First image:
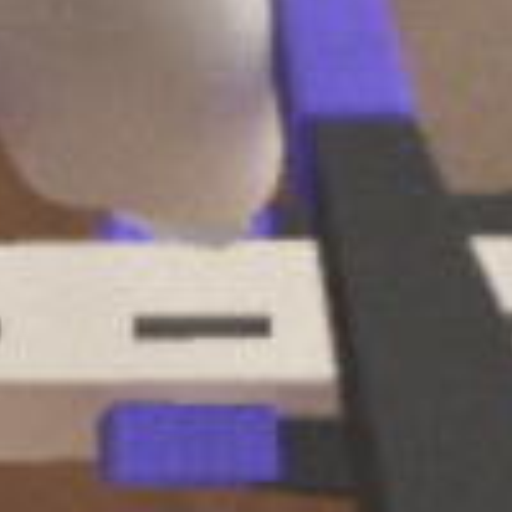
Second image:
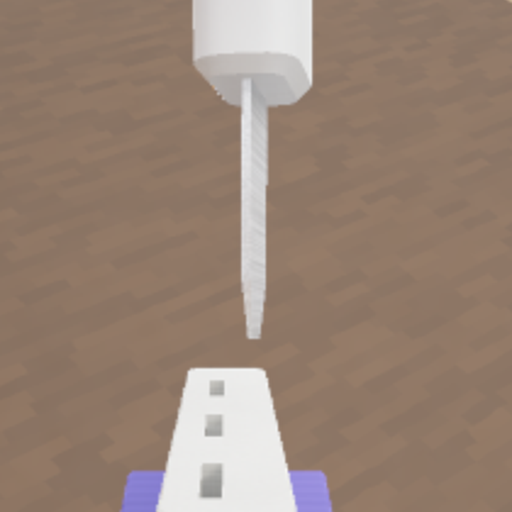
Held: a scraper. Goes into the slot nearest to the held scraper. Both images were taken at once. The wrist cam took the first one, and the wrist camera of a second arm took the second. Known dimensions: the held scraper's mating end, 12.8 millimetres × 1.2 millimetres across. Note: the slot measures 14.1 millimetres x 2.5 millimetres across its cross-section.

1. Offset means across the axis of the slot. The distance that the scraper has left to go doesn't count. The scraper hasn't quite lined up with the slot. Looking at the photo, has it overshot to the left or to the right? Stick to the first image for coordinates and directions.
It has overshot to the left.
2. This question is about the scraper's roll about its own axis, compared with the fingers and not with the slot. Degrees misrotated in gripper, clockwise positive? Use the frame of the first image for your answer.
+12°
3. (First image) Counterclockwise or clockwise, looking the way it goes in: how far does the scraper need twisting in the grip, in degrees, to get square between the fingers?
counterclockwise, 12 degrees
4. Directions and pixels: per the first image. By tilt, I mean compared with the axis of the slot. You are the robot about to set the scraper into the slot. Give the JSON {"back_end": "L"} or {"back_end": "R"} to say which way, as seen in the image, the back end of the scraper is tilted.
{"back_end": "L"}
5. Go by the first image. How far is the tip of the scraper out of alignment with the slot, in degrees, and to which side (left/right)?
7 degrees, right
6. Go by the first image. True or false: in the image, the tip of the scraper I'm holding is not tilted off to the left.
True
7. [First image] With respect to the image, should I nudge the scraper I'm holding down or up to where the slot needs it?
down
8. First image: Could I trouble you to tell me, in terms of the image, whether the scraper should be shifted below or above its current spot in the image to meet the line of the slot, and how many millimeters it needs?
Below, 5.6 mm
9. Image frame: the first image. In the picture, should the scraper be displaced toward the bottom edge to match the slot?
Yes
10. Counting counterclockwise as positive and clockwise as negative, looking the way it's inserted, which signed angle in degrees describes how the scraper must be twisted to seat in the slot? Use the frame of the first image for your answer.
12°
